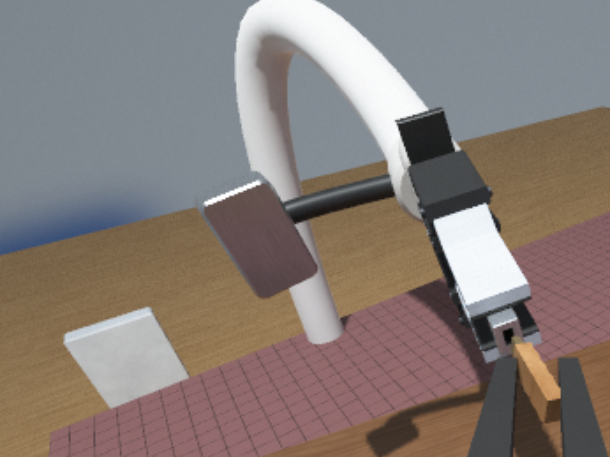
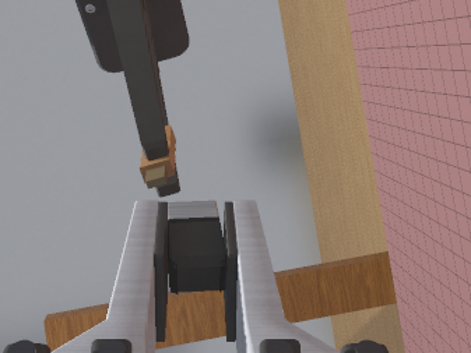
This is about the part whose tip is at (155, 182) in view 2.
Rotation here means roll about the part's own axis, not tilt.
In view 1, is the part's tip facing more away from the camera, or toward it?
away
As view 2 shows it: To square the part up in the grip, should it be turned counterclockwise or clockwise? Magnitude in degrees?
clockwise, 6 degrees
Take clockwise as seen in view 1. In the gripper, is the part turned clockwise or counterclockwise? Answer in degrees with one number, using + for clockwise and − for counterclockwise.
6
